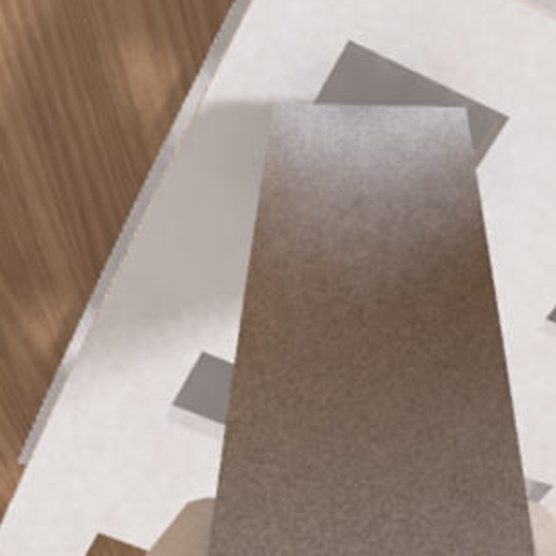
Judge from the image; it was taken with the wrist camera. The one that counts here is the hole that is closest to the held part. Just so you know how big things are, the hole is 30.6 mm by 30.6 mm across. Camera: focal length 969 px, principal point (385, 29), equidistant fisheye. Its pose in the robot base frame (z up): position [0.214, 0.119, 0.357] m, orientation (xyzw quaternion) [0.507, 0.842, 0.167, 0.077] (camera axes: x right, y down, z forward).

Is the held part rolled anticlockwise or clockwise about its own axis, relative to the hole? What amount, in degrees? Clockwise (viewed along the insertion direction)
26.7° anticlockwise
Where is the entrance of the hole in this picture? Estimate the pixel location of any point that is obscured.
(387, 152)
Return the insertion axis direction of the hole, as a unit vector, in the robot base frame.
[0.00, 0.00, -1.00]
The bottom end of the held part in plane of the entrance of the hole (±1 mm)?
No
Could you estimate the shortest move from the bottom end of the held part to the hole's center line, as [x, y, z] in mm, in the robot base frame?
[-3.0, 2.3, 0.0]
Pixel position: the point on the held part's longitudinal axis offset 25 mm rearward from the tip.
(367, 282)
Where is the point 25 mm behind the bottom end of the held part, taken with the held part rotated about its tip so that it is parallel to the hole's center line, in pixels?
(372, 268)
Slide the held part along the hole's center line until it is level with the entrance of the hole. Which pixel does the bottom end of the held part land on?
(366, 161)
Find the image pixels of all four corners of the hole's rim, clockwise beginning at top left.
(348, 39), (510, 117), (421, 252), (266, 185)
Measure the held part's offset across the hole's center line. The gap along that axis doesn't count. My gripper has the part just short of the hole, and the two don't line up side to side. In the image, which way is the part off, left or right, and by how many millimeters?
Left, 3.5 mm
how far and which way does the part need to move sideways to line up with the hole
3.5 mm right
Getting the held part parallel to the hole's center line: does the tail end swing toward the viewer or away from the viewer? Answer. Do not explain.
Toward
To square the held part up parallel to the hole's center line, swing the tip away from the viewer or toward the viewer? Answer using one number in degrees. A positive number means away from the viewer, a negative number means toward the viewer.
5.7
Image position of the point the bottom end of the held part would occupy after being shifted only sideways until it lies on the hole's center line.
(388, 171)
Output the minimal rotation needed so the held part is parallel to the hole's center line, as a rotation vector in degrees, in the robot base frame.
[2, -6, 0]
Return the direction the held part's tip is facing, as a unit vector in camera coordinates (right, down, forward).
[-0.01, -0.45, 0.89]
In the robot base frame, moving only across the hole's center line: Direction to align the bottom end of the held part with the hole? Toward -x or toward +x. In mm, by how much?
3.0 mm -x
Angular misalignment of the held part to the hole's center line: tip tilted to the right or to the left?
Right
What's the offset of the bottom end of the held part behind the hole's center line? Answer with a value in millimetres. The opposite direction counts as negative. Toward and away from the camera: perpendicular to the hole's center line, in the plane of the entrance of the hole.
1.4
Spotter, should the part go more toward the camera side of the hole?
Yes
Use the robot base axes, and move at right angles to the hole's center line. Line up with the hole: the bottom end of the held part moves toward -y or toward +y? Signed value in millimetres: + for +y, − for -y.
2.3
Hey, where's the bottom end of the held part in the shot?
(367, 180)
